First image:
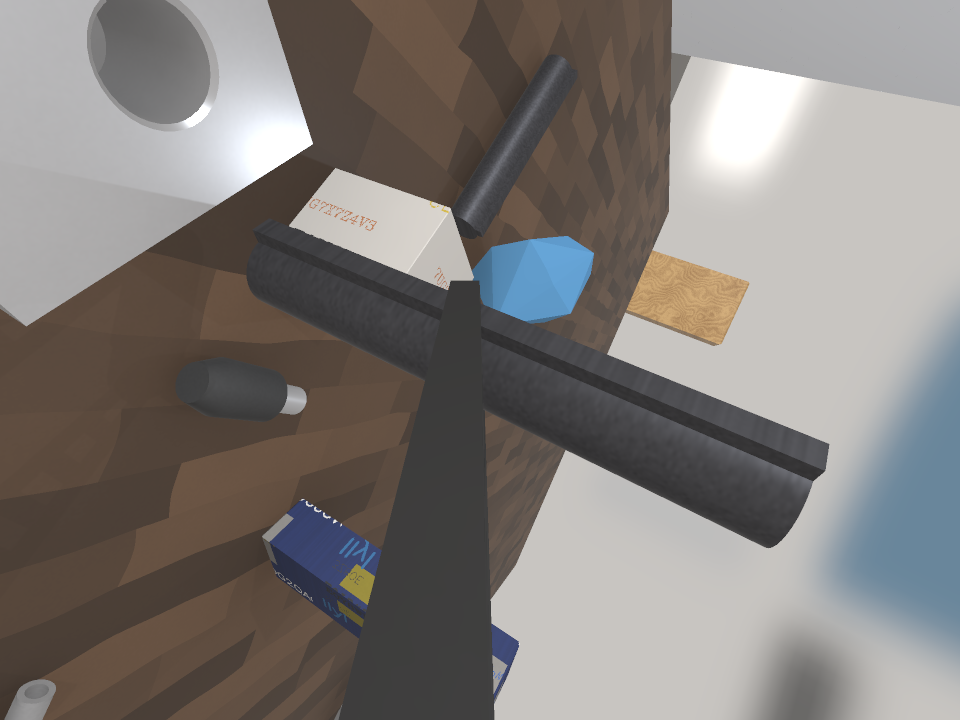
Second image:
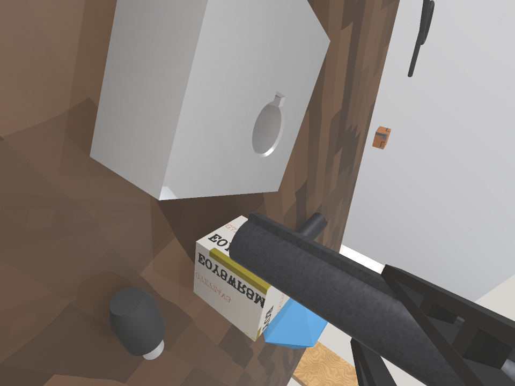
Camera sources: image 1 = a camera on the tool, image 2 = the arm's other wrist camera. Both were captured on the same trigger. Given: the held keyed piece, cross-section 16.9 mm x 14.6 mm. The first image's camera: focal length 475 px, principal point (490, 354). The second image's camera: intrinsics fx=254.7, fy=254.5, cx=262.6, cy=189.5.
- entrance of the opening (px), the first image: (160, 63)
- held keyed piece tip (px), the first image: (280, 267)
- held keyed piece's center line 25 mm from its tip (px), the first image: (385, 314)
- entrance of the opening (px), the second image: (269, 130)
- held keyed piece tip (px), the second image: (244, 239)
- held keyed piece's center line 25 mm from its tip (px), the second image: (314, 280)
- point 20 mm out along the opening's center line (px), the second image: (333, 151)
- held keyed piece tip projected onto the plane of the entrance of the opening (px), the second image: (237, 235)
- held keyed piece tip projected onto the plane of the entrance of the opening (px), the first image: (270, 262)
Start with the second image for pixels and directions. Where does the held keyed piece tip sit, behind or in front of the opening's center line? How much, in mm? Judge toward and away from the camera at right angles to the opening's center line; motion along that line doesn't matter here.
10 mm behind
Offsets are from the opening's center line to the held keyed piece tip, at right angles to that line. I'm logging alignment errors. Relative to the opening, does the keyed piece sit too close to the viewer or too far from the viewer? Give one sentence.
It sits too far from the viewer.
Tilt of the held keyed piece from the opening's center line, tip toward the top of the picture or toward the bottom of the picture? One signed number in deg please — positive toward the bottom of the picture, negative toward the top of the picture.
0.8
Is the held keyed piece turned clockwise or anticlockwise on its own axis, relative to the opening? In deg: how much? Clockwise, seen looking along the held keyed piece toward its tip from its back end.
1.2 deg clockwise
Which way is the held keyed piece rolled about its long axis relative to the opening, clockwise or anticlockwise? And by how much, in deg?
1.2 deg clockwise
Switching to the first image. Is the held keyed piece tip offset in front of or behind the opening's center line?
behind
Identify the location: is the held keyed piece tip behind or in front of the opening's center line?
behind
